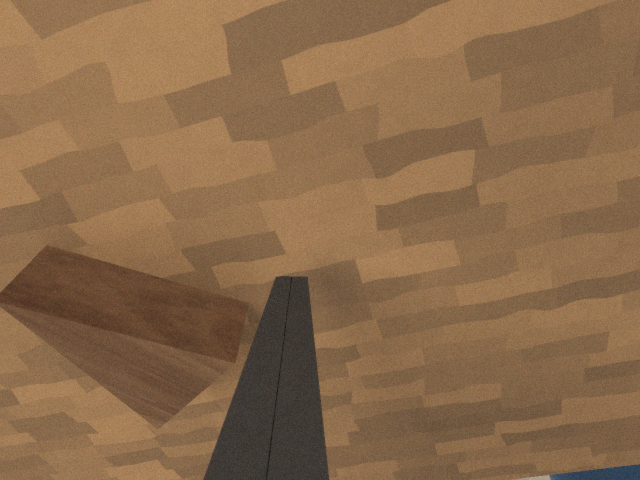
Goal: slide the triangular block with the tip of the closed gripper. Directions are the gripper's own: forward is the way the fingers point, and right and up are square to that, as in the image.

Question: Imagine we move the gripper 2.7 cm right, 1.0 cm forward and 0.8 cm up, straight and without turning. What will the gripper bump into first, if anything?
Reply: Nothing

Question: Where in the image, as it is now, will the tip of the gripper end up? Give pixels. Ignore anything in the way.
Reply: [388, 243]

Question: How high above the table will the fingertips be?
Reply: 0.8 cm

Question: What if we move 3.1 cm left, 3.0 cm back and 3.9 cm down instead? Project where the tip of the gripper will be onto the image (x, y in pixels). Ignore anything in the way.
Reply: [179, 466]
